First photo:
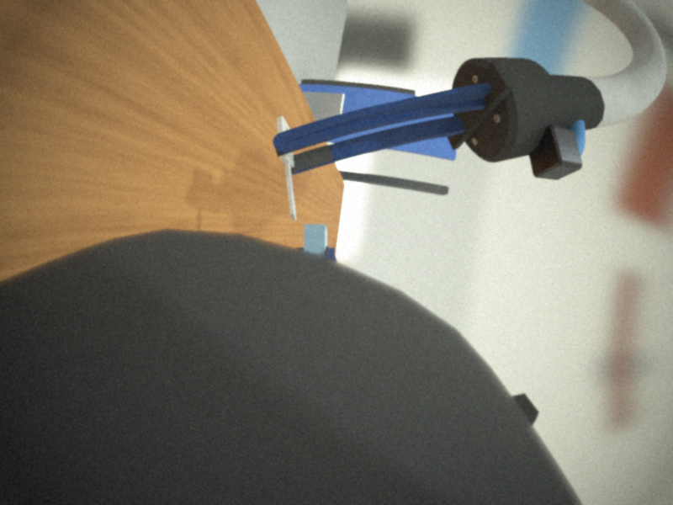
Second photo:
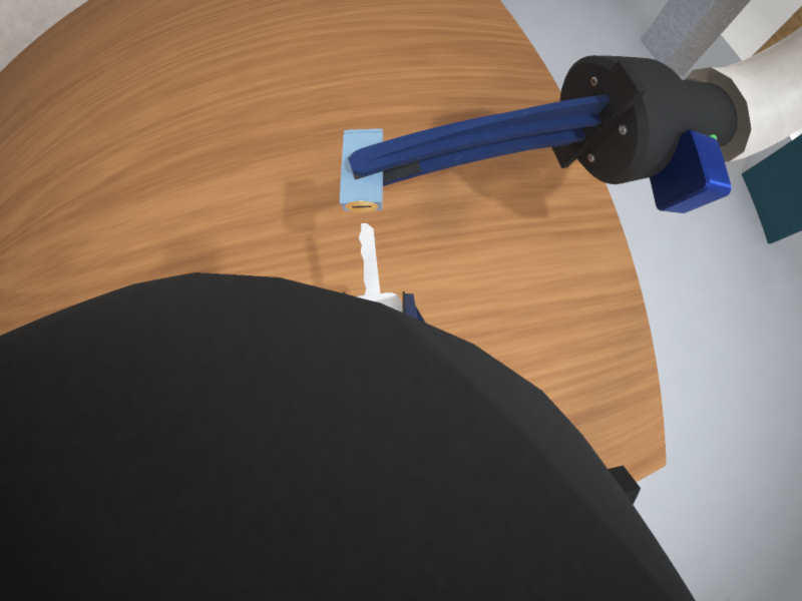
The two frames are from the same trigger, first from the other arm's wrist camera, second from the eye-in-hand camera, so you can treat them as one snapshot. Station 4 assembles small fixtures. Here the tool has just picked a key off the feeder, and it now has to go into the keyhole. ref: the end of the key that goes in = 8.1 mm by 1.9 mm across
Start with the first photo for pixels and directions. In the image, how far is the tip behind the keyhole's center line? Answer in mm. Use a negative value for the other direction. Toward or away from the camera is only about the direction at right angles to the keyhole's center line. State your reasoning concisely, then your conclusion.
The first photo: tip at (294, 220), keyhole at (316, 226)
The second photo: tip at (363, 223), keyhole at (361, 206)
Let g be the gap along the axis, d the offset away from the first photo's camera, and s the offset to the right in the first photo
s ≈ -12.2 mm
In the first photo it looks 3.7 mm out along the axis: 0.99 g - 0.17 d - 0.01 s = 3.7
In the second photo it looks 1.2 mm across the axis (right is positive): -0.97 d - 0.25 s = 1.2
Solving: g = 3.9 mm, d = 1.9 mm
Answer: 1.9

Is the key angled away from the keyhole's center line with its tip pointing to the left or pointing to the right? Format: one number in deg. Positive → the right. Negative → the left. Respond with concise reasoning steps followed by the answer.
Tip at (294, 220)
50 mm back along its center line: (285, 136)
If it were straight, that would be at (297, 139)
The difference has a component of 12.0 px to the left
At about 1.68 px/mm, that's 12.0 / 1.68 = 7.1 mm
Its rear end leans asin(7.1 / 50) = 8° that way, so its tip points to the right
Answer: 8

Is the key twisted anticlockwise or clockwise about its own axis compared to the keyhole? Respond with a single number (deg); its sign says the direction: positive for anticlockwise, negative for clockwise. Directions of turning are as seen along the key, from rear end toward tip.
-2

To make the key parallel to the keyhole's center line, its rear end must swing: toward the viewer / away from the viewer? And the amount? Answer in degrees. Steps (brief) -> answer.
Tip at (294, 220)
50 mm back along its center line: (285, 136)
If it were straight, that would be at (297, 139)
The difference has a component of 3.2 px toward the viewer
At about 0.76 px/mm, that's 3.2 / 0.76 = 4.2 mm
Its rear end leans asin(4.2 / 50) = 5° that way, so its tip points away from the viewer
Answer: away, 5 degrees

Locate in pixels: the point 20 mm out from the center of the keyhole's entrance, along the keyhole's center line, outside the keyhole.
(316, 191)

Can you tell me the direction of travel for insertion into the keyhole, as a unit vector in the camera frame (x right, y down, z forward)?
[0.00, 1.00, -0.05]

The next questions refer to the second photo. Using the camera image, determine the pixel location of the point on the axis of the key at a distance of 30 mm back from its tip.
(370, 288)

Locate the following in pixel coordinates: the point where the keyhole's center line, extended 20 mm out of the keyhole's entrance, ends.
(360, 252)

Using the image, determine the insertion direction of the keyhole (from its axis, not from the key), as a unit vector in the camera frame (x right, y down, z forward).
[-0.01, -1.00, 0.04]

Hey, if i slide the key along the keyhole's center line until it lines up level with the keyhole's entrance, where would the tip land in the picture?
(364, 215)

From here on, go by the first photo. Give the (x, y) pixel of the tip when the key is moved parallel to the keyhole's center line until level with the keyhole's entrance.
(294, 227)
